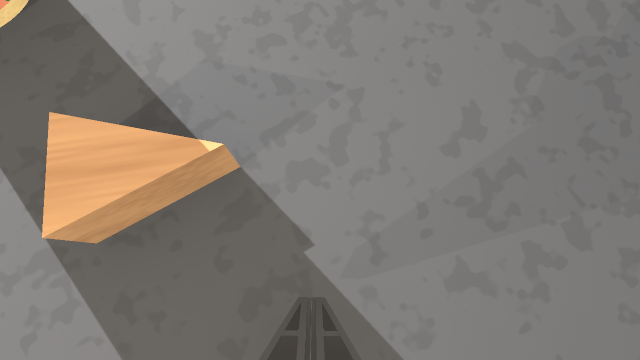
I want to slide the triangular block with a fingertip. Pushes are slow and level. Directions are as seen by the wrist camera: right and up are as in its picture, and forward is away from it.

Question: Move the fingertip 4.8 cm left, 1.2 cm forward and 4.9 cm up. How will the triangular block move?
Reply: It slides, and turns counterclockwise by about 35° (seen from above).
